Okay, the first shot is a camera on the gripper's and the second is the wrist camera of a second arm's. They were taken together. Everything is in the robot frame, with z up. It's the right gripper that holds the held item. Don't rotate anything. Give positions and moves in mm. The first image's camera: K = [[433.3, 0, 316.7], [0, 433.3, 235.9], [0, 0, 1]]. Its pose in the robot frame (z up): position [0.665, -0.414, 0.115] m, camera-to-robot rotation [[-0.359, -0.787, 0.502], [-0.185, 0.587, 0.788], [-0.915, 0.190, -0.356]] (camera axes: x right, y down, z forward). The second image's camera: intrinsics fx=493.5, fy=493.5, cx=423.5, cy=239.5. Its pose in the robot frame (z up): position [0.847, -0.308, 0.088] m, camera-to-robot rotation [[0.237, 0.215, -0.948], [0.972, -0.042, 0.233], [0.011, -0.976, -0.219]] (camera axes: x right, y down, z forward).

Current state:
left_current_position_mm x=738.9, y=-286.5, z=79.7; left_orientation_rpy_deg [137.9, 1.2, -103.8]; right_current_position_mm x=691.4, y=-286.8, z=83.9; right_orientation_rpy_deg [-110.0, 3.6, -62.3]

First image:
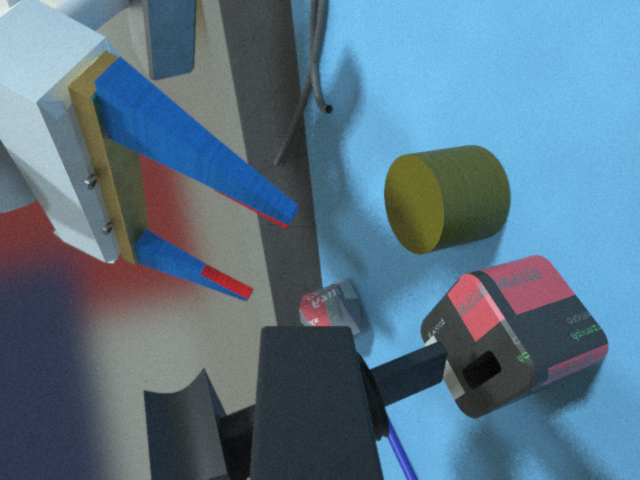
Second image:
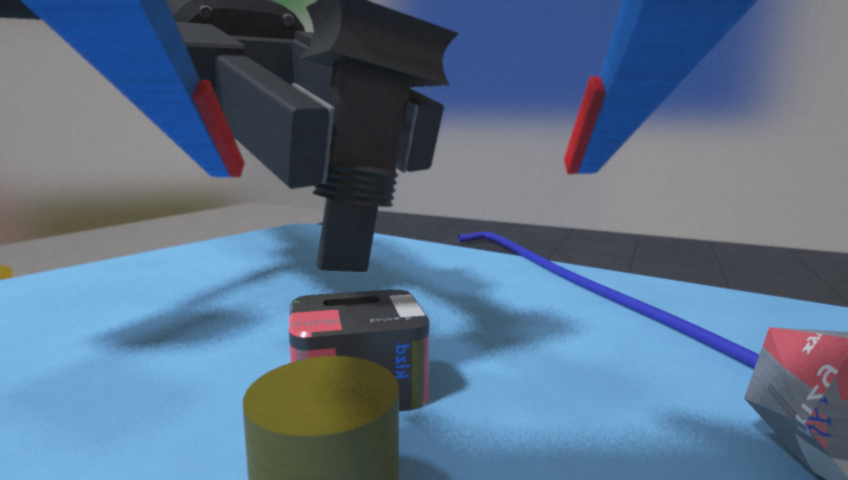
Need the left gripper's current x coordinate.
738.9 mm
